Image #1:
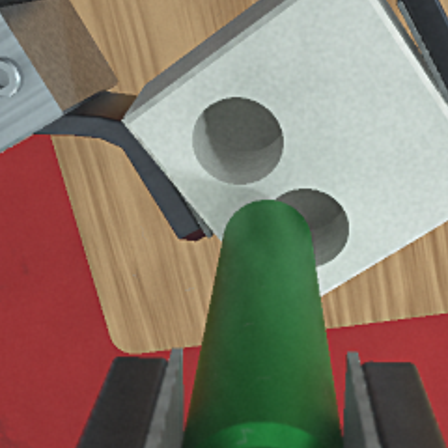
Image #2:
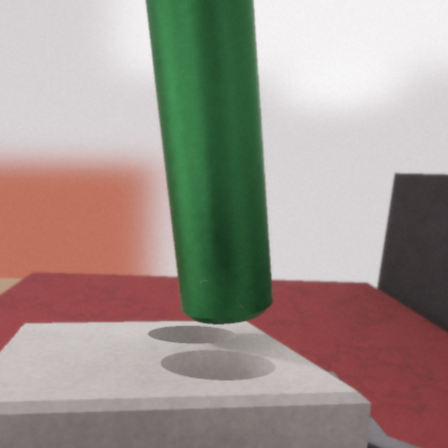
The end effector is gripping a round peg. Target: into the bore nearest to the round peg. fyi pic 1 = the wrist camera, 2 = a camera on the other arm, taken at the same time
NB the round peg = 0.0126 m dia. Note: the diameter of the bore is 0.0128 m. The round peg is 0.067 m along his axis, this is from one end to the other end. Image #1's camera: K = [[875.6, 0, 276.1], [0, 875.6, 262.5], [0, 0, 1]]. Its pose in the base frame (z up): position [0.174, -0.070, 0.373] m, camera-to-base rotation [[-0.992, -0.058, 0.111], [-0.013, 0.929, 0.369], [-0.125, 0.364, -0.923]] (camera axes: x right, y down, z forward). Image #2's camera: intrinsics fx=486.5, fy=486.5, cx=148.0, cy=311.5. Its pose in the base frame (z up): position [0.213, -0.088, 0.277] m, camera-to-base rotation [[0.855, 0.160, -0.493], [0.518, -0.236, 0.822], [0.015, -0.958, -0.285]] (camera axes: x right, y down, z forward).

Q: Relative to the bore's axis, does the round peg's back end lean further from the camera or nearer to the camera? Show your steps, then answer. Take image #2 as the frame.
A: If it were straight, the round peg would be seen about 81° from end-on
It's seen about 73° from end-on
Its back end leans 81 - 73 = 8° nearer to the camera, so its tip points further from the camera
Answer: nearer
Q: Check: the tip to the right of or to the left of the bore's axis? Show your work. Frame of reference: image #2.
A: Tip at [227, 312], bore at [191, 333]
Gap along the axis ≈ 3.6 mm
Pushed straight in, it lands at [226, 337]
Its miss has a component of 35.0 px to the right
Scale that way ≈ 7.05 px/mm
Offset = 35.0 / 7.05 = 5.0 mm
Answer: right
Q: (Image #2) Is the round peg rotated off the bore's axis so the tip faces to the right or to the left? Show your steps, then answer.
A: Tip at [227, 312]
30 mm back along its center line: [206, 78]
If it were straight, that would be at [233, 83]
The difference has a component of 28.2 px to the left
At about 8.04 px/mm, that's 28.2 / 8.04 = 3.5 mm
Its back end leans asin(3.5 / 30) = 7° that way, so its tip points to the right
Answer: right
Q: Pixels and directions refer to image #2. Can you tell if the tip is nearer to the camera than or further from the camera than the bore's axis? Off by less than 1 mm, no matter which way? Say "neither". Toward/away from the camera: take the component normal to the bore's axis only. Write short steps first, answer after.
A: Image #2: tip at [227, 312], bore at [191, 333]
Image #1: tip at [267, 240], bore at [305, 229]
Let g be the gap along the axis, d the offset away from image #2's camera, and s the offset to the right in image #2
s ≈ 5.0 mm
In image #2 it looks 3.1 mm out along the axis: 0.98 g + 0.2 d - 0.01 s = 3.1
In image #1 it looks 1.9 mm out along the axis: 0.43 g + 0.82 d + 0.39 s = 1.9
Solving: g = 3.6 mm, d = -2.0 mm
Answer: nearer
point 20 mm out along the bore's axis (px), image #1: [302, 297]
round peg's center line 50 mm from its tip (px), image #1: [263, 399]
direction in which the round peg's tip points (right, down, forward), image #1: [0.00, -0.30, 0.95]
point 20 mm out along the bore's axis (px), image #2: [194, 192]
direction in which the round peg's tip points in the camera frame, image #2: [0.13, 0.95, 0.28]
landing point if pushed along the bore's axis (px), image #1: [268, 229]
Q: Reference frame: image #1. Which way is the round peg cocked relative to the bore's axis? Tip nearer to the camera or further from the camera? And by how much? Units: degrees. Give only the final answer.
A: further, 10°
